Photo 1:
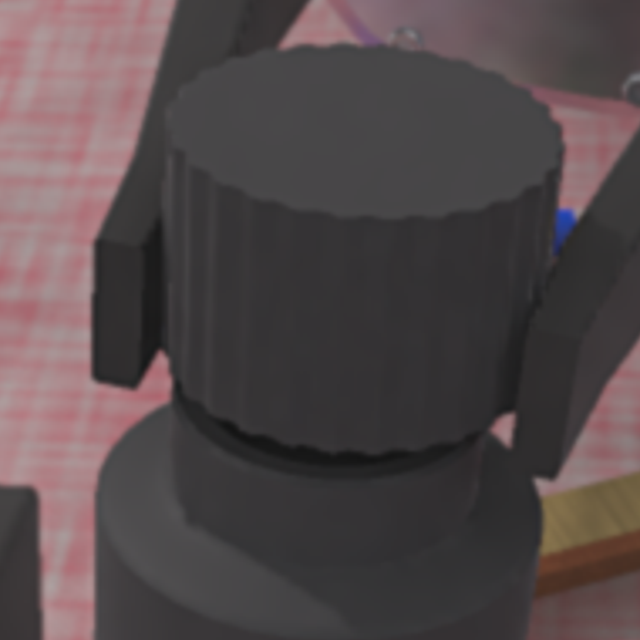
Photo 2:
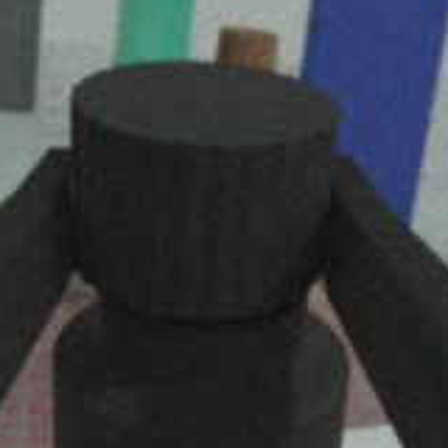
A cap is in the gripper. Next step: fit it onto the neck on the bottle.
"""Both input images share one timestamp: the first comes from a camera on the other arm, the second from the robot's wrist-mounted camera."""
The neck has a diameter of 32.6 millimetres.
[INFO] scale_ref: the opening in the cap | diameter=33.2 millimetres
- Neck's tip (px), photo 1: [329, 391]
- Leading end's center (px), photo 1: [351, 350]
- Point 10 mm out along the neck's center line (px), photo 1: [336, 308]
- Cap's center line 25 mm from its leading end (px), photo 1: [366, 126]
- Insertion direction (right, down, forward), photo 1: [-0.09, 0.80, 0.60]
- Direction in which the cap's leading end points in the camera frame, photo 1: [-0.07, 0.81, 0.58]
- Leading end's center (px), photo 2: [195, 254]
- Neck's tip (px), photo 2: [204, 275]
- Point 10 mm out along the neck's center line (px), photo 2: [207, 216]
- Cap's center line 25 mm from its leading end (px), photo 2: [205, 98]
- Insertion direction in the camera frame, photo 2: [-0.04, 0.93, 0.36]
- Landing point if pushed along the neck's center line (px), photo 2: [194, 279]
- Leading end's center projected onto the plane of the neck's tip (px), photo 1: [348, 386]

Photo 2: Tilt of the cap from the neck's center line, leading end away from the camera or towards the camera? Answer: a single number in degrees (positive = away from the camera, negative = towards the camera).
1

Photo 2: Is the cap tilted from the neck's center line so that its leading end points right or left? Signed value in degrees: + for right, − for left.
-1

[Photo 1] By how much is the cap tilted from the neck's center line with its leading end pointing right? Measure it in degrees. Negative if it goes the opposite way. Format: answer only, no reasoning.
1

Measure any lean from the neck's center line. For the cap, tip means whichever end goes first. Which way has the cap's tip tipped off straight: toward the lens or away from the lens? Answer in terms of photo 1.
Toward the lens, by 2°.

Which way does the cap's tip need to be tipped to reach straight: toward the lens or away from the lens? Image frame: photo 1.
Away from the lens, by 2°.

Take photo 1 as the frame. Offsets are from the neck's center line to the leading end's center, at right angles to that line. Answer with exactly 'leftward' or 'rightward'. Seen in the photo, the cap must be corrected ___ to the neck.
leftward

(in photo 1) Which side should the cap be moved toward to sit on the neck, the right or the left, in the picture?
left

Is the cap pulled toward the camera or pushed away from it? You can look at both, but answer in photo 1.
pushed

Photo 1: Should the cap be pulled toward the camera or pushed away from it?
pulled
